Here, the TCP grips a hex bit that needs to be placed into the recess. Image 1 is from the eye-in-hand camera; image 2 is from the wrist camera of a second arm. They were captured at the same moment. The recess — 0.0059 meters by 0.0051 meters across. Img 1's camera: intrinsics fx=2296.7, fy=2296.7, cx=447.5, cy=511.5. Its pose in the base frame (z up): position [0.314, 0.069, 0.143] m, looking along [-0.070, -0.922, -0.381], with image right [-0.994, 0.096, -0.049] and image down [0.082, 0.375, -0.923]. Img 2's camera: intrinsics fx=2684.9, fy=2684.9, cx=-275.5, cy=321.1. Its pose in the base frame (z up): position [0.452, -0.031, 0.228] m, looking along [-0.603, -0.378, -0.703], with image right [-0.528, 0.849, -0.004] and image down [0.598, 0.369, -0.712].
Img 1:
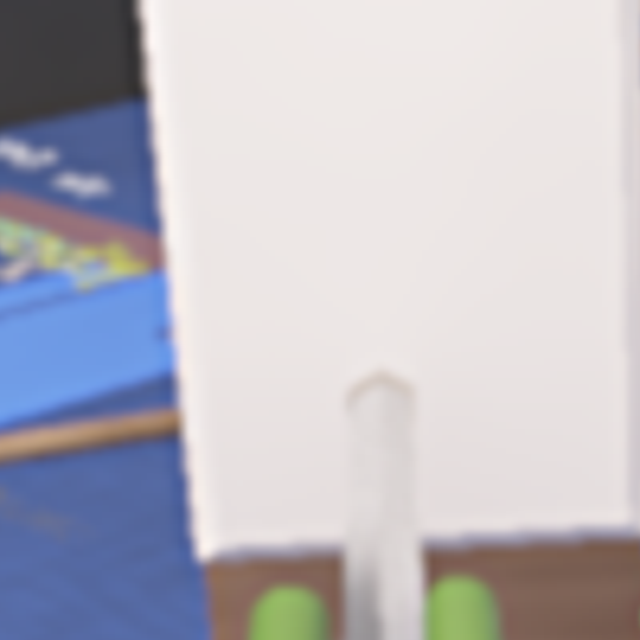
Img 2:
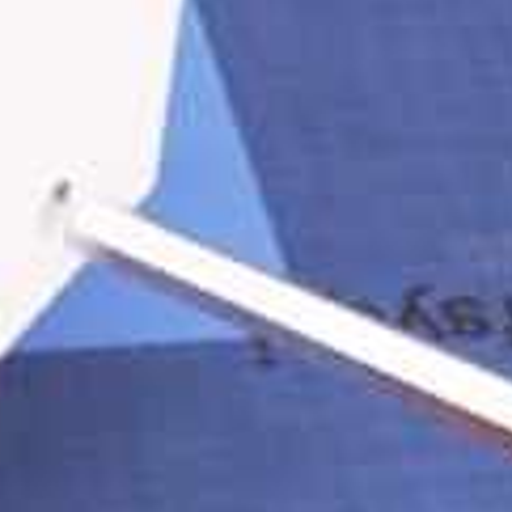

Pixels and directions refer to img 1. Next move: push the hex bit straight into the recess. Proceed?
Yes. It's lined up and straight, so slide it straight in.
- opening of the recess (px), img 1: [382, 405]
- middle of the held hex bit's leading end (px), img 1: [382, 415]
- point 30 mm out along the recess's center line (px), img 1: [384, 566]
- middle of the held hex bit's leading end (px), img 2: [78, 220]
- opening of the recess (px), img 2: [53, 209]
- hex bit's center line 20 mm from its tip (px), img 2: [310, 324]
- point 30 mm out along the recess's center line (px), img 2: [405, 367]
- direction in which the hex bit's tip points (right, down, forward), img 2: [-0.81, -0.41, 0.42]
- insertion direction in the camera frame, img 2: [-0.81, -0.41, 0.42]
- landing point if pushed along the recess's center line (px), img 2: [53, 209]
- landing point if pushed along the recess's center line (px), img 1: [382, 404]
